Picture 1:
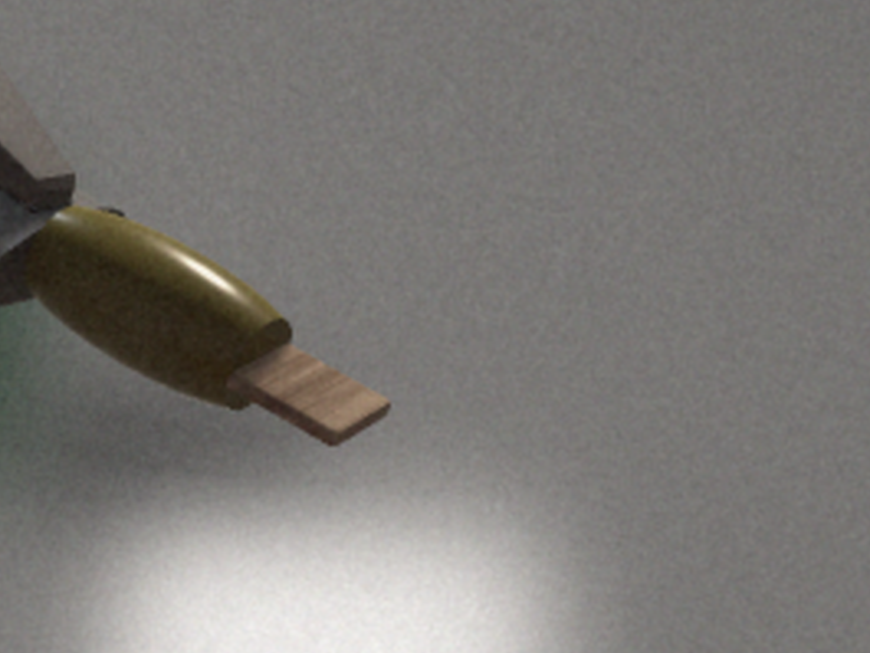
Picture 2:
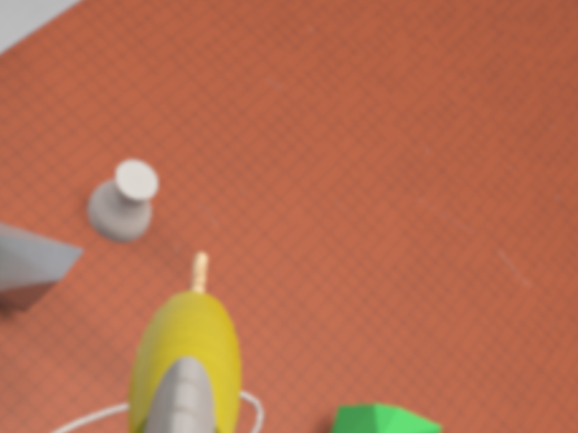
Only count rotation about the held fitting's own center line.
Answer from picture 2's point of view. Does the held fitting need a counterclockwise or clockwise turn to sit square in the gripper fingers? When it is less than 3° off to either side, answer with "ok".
counterclockwise
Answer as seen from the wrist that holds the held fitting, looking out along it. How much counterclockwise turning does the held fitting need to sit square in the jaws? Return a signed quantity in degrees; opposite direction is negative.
5
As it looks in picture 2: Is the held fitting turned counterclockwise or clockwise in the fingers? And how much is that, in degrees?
clockwise, 5°
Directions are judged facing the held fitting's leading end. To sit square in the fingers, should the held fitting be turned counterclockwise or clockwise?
clockwise
